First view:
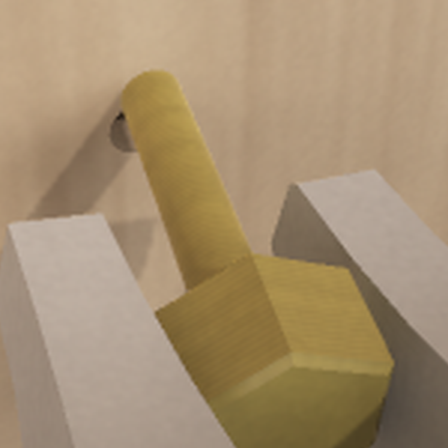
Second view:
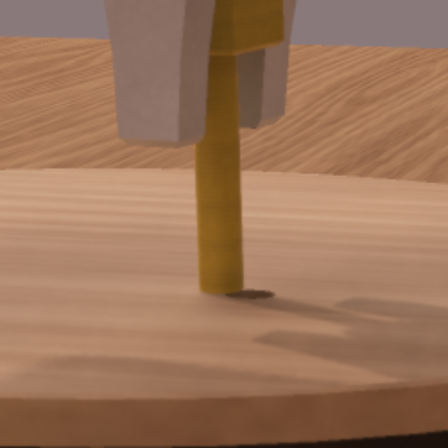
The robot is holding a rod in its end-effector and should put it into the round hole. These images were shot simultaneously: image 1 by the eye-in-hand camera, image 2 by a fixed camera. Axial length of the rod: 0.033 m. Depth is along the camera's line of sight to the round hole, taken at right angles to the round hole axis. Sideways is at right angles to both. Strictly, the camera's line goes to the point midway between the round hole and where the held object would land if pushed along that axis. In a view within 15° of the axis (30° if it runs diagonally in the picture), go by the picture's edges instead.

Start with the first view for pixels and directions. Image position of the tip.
(150, 95)

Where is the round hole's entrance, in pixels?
(141, 126)

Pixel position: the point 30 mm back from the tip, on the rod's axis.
(268, 405)

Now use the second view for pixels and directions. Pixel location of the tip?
(221, 287)

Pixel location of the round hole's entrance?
(250, 294)

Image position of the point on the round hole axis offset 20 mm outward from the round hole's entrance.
(252, 88)

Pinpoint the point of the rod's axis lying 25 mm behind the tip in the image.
(213, 34)

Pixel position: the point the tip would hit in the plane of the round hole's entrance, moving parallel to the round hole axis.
(221, 291)

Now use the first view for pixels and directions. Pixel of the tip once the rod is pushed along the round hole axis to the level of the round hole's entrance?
(148, 92)

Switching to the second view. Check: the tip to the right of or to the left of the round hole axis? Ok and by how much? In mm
left, 2.9 mm

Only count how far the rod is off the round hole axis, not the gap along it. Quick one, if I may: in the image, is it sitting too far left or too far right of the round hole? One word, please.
left

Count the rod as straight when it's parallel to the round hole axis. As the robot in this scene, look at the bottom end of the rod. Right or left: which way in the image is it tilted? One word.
right

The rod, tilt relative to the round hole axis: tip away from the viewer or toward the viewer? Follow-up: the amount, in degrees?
away, 5.3°

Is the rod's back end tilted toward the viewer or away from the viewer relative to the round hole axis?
toward

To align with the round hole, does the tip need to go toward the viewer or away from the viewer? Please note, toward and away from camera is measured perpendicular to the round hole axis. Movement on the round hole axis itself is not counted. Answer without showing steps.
toward

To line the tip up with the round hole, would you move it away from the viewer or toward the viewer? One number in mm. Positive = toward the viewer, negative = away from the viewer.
1.3
